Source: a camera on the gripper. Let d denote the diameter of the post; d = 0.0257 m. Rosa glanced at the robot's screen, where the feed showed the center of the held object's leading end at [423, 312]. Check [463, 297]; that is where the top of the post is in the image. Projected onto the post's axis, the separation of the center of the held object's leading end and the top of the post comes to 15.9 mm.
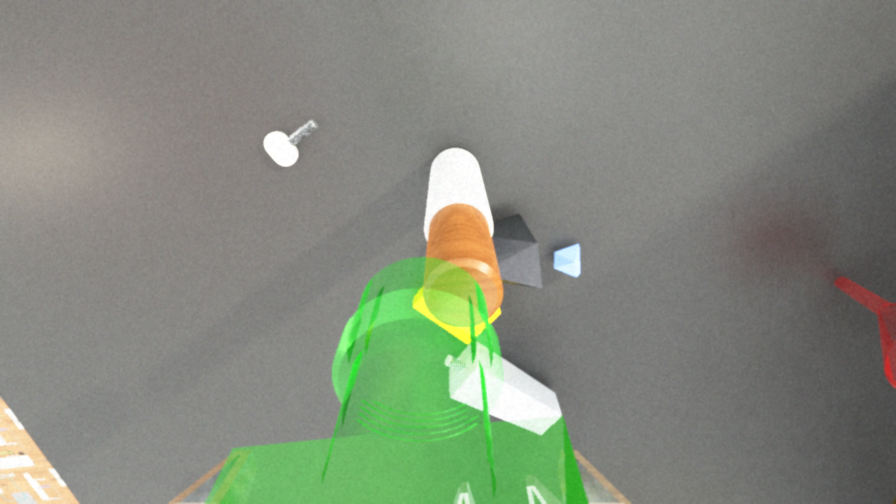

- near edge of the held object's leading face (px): [422, 256]
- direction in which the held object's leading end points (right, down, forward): [0.00, -0.45, 0.89]
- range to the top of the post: 14.4 cm
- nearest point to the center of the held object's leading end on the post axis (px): [465, 326]
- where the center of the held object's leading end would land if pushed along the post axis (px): [426, 284]
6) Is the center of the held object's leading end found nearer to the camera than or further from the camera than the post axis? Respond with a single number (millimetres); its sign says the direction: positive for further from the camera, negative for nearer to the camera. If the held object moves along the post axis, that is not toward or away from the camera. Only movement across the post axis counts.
-5
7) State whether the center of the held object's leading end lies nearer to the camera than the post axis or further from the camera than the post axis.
nearer
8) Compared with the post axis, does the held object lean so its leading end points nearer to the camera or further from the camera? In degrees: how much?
nearer, 1.5°
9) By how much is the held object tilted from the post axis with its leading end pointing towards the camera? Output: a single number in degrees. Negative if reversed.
1.5
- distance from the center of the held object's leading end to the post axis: 13 mm
